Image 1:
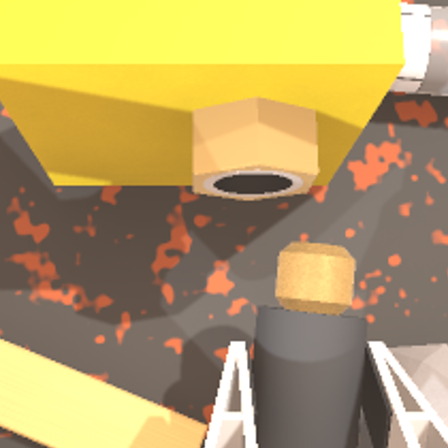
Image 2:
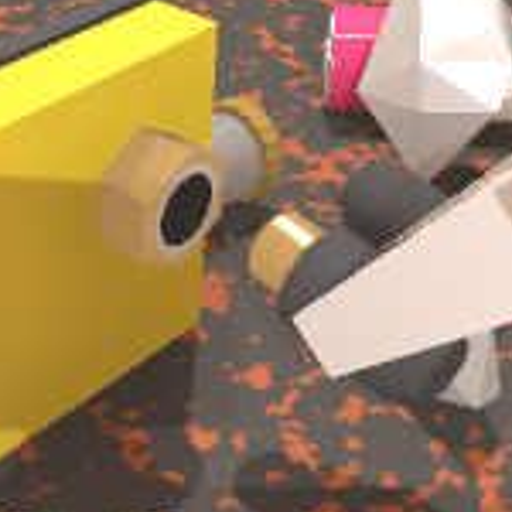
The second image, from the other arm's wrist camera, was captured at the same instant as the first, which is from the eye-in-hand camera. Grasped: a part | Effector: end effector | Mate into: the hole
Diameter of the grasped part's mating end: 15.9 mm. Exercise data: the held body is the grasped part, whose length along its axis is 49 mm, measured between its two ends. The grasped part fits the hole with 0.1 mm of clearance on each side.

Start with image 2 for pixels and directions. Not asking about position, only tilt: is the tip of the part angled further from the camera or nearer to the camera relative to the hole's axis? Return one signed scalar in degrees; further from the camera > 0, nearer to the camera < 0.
0
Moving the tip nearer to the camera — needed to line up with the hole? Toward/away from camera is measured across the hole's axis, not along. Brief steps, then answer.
Image 2: tip at (268, 237), hole at (186, 209)
Image 1: tip at (318, 245), hole at (253, 184)
Let g be the gap along the axis, d the offset away from image 2's camera, and s the offset downward in image 2
s ≈ -2.2 mm
In image 2 it looks 18.0 mm out along the axis: 0.85 g + 0.52 d = 18.0
In image 1 it looks 13.4 mm across the axis (right is positive): 0.72 d - 0.7 s = 13.4
Solving: g = 11.1 mm, d = 16.5 mm
Answer: yes
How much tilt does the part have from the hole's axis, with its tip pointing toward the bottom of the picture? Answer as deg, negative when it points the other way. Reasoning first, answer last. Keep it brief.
Tip at (268, 237)
30 mm back along its center line: (373, 318)
If it were straight, that would be at (387, 296)
The difference has a component of 26.3 px toward the bottom of the picture
At about 5.04 px/mm, that's 26.3 / 5.04 = 5.2 mm
Its tail end leans asin(5.2 / 30) = 10° that way, so its tip points toward the top of the picture
Answer: -10
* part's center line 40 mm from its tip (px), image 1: (300, 440)
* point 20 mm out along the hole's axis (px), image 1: (255, 282)
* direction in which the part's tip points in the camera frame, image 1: [0.11, -0.98, 0.14]
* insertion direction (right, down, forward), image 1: [0.00, -0.96, 0.27]
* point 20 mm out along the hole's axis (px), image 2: (264, 248)
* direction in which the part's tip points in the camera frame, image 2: [-0.64, -0.50, 0.58]
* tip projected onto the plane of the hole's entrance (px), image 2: (227, 217)
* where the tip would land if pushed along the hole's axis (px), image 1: (315, 195)
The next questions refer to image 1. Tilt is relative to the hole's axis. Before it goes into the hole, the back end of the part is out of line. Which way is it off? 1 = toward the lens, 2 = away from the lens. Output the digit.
2
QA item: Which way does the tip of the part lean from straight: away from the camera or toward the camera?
The tip leans 7° toward the camera.
